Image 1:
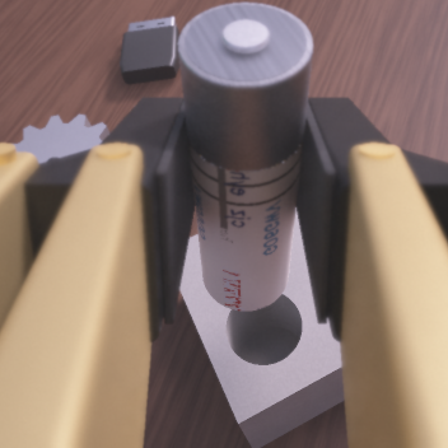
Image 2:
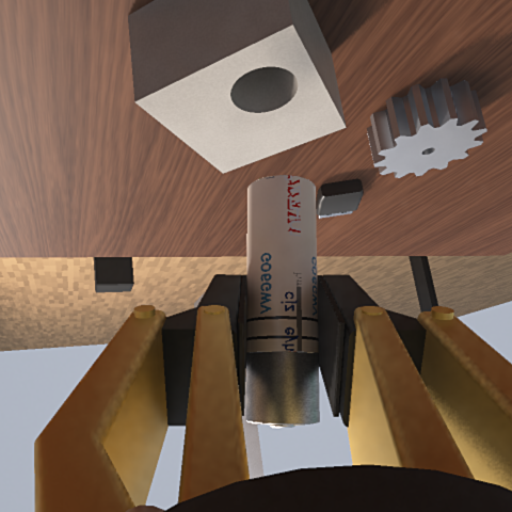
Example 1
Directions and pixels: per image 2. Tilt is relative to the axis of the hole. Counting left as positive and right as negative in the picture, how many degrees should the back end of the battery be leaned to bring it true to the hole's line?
-8°

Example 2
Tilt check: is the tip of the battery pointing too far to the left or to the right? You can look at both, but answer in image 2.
right

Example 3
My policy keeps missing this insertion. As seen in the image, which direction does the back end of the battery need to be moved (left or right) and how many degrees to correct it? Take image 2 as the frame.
Right, 8 degrees

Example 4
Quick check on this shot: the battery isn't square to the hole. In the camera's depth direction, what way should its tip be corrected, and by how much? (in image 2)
Away from the camera, 3°
